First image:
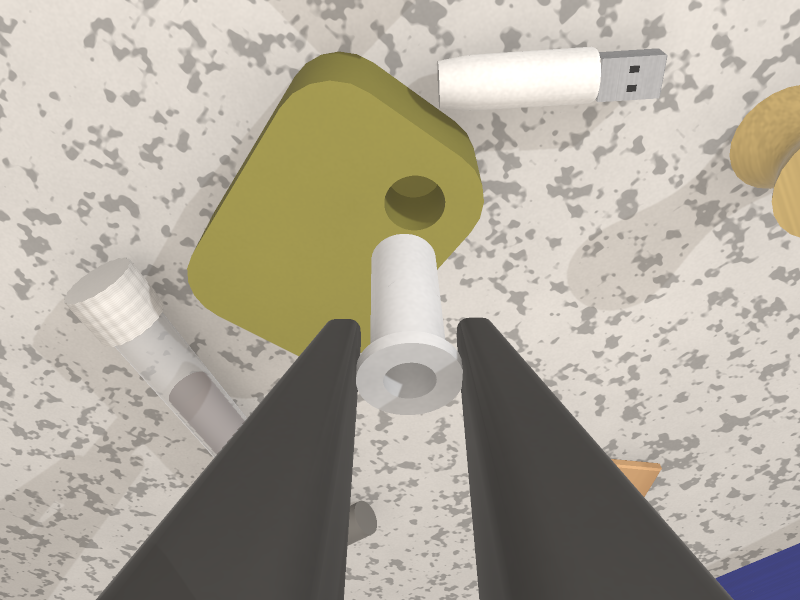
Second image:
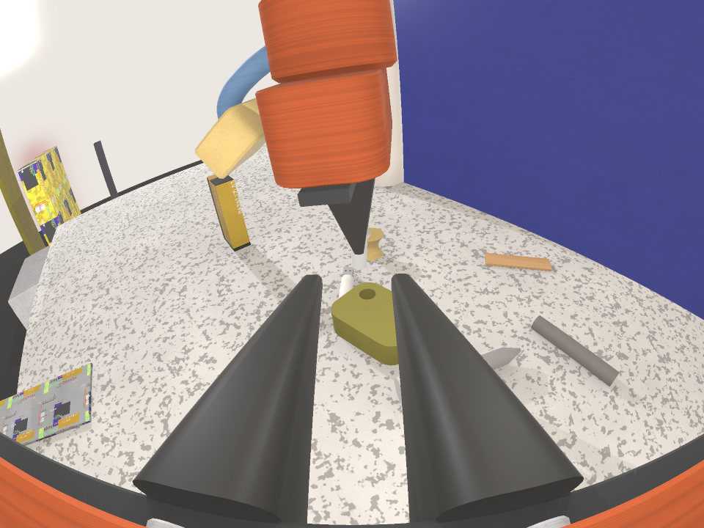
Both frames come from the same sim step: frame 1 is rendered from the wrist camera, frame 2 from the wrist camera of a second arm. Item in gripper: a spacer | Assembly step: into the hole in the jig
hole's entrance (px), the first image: (414, 203)
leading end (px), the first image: (403, 260)
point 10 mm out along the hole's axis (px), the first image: (415, 229)
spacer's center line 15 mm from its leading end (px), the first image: (407, 326)
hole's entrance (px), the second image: (367, 294)
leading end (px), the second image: (359, 265)
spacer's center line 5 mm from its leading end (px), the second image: (359, 258)
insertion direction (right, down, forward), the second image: [0.08, 0.82, 0.57]
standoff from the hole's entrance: 26 mm
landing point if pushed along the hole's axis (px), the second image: (361, 295)
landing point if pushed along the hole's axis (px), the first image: (403, 185)

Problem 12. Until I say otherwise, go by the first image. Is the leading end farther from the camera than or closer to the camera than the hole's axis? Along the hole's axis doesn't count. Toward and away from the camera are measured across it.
closer

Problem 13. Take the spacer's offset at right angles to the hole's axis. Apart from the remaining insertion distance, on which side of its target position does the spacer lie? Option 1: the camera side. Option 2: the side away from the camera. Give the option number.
1

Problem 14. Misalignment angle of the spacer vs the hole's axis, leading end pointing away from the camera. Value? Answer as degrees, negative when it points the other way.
-5

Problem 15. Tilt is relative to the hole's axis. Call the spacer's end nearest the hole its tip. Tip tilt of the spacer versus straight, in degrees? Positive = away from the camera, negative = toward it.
-5°

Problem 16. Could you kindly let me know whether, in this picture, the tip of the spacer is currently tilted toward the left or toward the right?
The tip is tilted toward the left.

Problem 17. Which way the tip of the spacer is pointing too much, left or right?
It points too much to the left.

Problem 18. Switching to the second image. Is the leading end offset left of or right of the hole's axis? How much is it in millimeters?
4 mm left

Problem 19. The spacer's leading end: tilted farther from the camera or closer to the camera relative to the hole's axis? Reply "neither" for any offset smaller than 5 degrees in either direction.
neither

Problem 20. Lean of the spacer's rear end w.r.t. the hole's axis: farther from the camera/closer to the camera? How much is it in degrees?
1 degree farther
